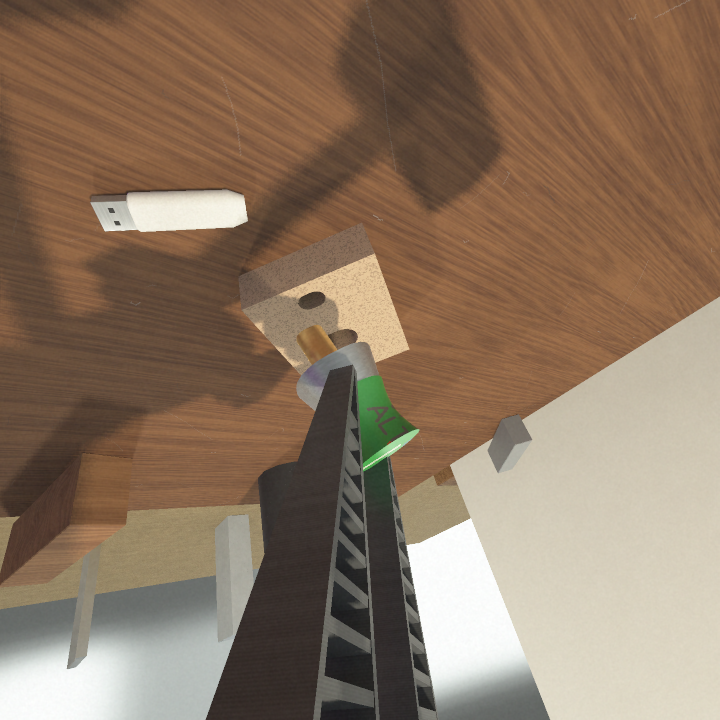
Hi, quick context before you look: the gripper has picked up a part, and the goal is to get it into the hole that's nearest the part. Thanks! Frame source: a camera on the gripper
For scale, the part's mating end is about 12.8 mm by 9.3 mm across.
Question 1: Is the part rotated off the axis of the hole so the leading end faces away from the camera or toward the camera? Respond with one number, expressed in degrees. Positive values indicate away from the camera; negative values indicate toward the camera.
-10
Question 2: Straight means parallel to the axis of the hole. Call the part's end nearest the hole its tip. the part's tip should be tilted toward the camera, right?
no
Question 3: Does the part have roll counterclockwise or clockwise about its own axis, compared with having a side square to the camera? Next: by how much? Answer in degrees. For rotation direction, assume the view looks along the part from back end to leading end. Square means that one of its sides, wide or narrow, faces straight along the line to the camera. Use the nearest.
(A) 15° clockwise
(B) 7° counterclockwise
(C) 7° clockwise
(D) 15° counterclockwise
A
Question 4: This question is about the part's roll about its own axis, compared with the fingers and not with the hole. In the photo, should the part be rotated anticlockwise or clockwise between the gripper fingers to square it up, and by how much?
It should be rotated 11° anticlockwise between the fingers.
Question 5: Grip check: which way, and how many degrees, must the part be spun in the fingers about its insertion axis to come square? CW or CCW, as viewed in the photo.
CCW 11°
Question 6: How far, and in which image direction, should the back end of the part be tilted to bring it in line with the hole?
18° to the left
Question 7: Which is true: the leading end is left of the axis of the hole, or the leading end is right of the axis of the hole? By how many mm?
4.8 mm left
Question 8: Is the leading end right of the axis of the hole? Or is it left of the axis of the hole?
left
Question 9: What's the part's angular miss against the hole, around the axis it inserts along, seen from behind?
19 degrees clockwise
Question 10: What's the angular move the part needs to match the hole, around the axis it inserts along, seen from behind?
19 degrees counterclockwise
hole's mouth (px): [312, 300]
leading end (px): [308, 333]
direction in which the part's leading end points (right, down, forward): [-0.54, -0.77, 0.34]
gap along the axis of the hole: 19.7 mm
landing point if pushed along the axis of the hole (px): [301, 301]
